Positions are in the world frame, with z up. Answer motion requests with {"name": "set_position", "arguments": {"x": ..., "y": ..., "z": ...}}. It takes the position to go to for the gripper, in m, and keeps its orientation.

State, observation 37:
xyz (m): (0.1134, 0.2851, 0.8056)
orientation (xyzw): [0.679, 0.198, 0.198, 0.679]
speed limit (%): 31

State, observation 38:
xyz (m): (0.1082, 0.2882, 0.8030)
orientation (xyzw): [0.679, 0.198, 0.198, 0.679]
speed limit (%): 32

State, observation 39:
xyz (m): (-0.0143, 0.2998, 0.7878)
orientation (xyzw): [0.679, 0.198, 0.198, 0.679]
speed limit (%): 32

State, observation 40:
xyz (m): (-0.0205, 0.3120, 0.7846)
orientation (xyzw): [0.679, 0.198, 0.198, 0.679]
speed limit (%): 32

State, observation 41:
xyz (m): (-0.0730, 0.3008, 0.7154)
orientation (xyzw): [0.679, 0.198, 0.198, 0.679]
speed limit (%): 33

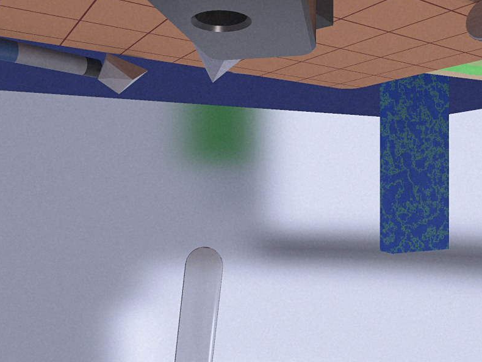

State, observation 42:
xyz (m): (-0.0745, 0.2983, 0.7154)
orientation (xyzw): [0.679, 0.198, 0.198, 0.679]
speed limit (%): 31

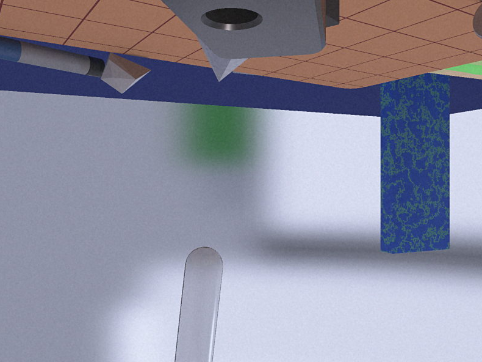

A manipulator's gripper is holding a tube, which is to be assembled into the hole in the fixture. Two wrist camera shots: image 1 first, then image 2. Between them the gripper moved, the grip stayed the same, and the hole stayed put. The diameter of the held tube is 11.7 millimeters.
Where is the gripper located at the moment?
(-0.0745, 0.2983, 0.7154)
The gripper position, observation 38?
(0.1082, 0.2882, 0.8030)
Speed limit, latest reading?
31%
